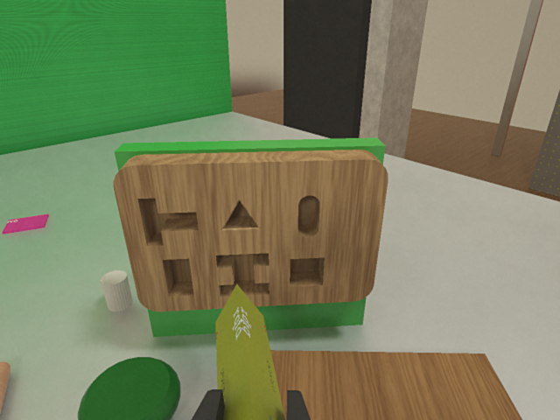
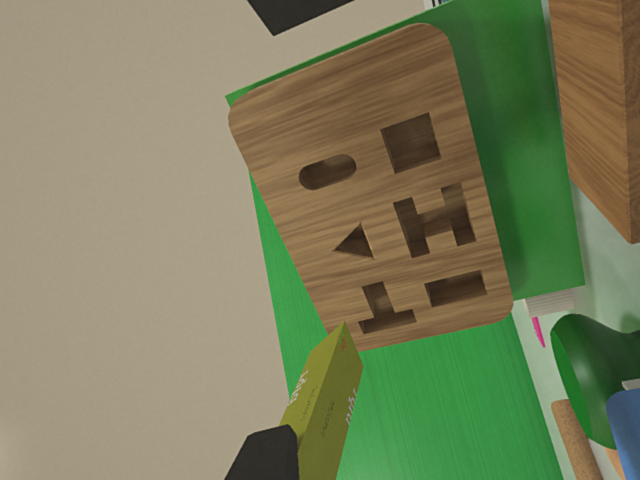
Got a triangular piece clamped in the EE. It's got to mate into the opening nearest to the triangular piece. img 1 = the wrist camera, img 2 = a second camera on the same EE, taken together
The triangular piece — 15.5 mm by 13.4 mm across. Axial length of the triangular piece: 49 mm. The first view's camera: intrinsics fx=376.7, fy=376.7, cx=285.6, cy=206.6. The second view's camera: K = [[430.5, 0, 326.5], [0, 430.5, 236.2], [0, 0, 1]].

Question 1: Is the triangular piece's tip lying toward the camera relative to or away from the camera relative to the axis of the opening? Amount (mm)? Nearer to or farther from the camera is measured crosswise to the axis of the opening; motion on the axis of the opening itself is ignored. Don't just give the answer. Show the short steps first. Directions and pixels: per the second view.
The second view: tip at (339, 346), opening at (356, 244)
The first view: tip at (238, 307), opening at (240, 219)
Let g be the gap along the axis, d the offset away from the second view's camera, and s the offset to the right in the second view
s ≈ -1.1 mm
In the second view it looks 28.6 mm out along the axis: 0.48 g + 0.88 d + 0.01 s = 28.6
In the first view it looks 28.3 mm out along the axis: 0.48 g - 0.31 d + 0.82 s = 28.3
Solving: g = 60.5 mm, d = -0.5 mm
Answer: Toward, 0.5 mm

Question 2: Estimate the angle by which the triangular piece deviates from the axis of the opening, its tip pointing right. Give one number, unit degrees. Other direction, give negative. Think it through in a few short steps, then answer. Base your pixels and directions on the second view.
Tip at (339, 346)
30 mm back along its center line: (310, 432)
If it were straight, that would be at (326, 441)
The difference has a component of 17.4 px left
At about 4.62 px/mm, that's 17.4 / 4.62 = 3.8 mm
Its back end leans asin(3.8 / 30) = 7° that way, so its tip points right
Answer: 7

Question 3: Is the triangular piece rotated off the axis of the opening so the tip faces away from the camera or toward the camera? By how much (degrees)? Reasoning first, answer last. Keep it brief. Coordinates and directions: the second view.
Tip at (339, 346)
30 mm back along its center line: (310, 432)
If it were straight, that would be at (326, 441)
The difference has a component of 5.2 px toward the camera
At about 3.05 px/mm, that's 5.2 / 3.05 = 1.7 mm
Its back end leans asin(1.7 / 30) = 3° that way, so its tip points away from the camera
Answer: Away, 3°
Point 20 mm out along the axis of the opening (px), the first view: (239, 242)
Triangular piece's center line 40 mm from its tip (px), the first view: (251, 415)
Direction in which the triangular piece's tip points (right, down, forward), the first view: [-0.19, -0.36, 0.91]
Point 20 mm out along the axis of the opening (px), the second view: (352, 271)
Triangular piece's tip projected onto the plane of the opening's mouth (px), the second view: (353, 242)
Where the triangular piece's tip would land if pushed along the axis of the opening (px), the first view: (242, 218)

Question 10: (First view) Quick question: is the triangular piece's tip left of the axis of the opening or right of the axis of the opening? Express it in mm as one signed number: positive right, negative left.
1.0

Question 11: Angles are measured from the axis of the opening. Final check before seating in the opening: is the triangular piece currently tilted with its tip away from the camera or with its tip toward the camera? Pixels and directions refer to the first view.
It is tilted with its tip 6° away from the camera.

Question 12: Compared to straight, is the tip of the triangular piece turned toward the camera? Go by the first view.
No
